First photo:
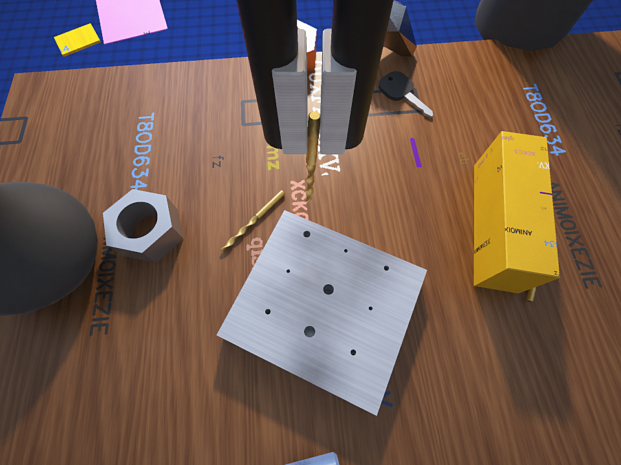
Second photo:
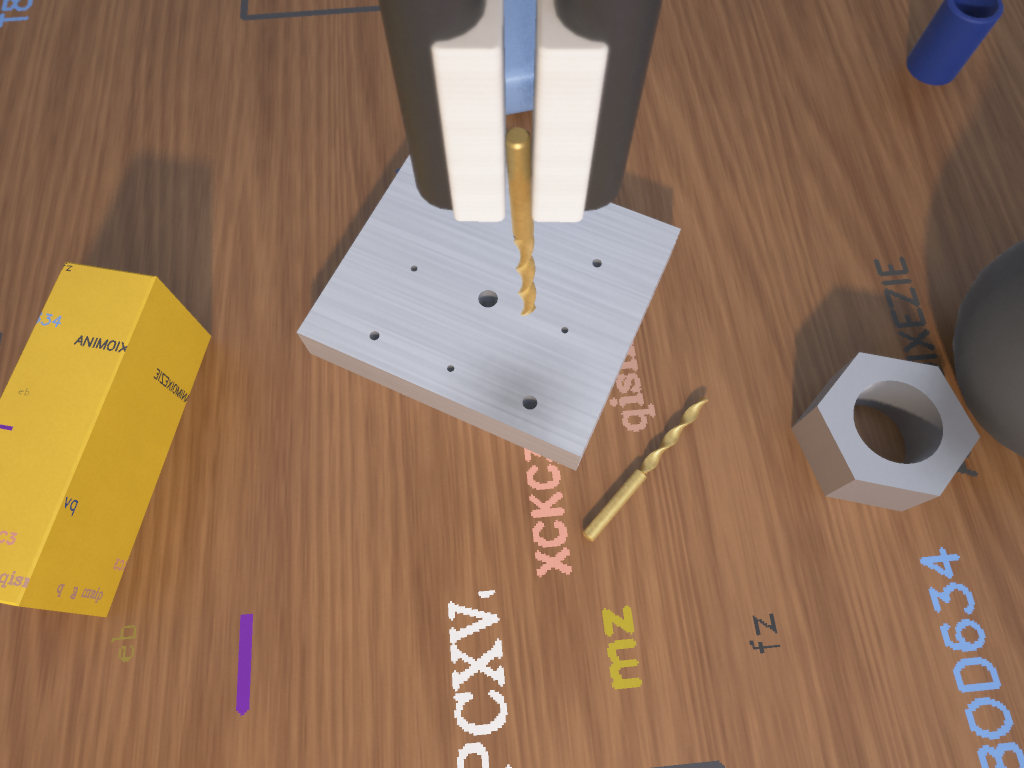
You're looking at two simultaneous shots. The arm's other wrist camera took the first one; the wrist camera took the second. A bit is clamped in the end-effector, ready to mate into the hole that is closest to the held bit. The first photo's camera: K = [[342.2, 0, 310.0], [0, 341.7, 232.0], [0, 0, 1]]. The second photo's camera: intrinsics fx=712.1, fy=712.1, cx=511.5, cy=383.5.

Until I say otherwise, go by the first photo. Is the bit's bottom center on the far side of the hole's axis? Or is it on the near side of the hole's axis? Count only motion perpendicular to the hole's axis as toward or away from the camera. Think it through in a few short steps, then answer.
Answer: The first photo: bottom at (308, 199), hole at (306, 234)
The second photo: bottom at (528, 310), hole at (529, 402)
Let g be the gap along the axis, d the offset away from the first photo's camera, and s the offset to the right in the first photo
s ≈ 1.3 mm
In the first photo it looks 15.9 mm out along the axis: 0.37 g + 0.93 d - 0.01 s = 15.9
In the second photo it looks 20.6 mm out along the axis: 0.35 g - 0.93 d - 0.09 s = 20.6
Solving: g = 50.9 mm, d = -3.1 mm
Answer: near side

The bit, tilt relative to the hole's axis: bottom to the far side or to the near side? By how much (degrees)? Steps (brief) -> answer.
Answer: If it were straight, the bit would be seen about 27° from end-on
It's seen about 28° from end-on
Its rear end leans 28 - 27 = 1° to the far side, so its bottom points to the near side
Answer: near side, 1 deg

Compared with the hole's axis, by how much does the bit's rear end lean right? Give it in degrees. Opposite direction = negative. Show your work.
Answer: Bottom at (308, 199)
50 mm back along its center line: (313, 129)
If it were straight, that would be at (306, 129)
The difference has a component of 6.9 px right
At about 3.03 px/mm, that's 6.9 / 3.03 = 2.3 mm
Its rear end leans asin(2.3 / 50) = 3° that way, so its bottom points left
Answer: 3
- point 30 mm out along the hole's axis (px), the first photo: (306, 213)
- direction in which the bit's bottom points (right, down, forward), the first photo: [-0.04, 0.38, 0.93]
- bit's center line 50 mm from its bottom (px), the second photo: (519, 164)
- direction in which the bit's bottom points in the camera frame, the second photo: [0.05, 0.37, 0.93]
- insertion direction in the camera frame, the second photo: [0.00, 0.37, 0.93]
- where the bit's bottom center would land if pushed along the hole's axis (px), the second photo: (525, 392)
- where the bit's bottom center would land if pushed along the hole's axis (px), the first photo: (309, 238)

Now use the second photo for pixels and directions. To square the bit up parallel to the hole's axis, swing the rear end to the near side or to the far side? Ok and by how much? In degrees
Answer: 0 deg
